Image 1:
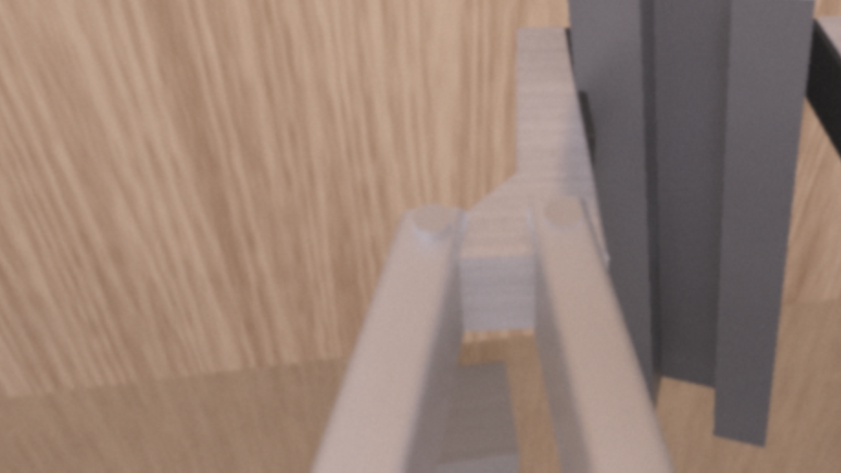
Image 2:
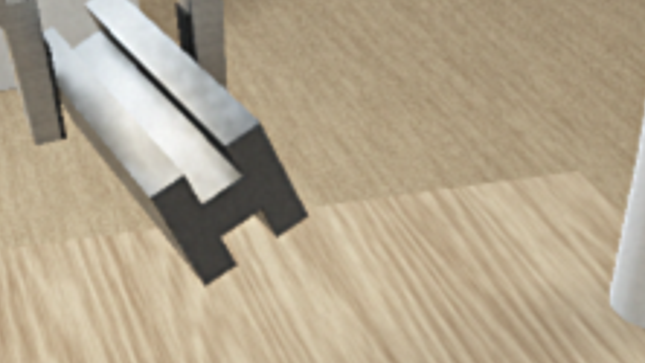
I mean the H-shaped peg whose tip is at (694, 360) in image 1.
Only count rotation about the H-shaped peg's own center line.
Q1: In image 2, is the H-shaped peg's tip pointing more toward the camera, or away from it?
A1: Toward
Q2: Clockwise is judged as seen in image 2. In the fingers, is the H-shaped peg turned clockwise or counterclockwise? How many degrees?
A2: 21 degrees counterclockwise
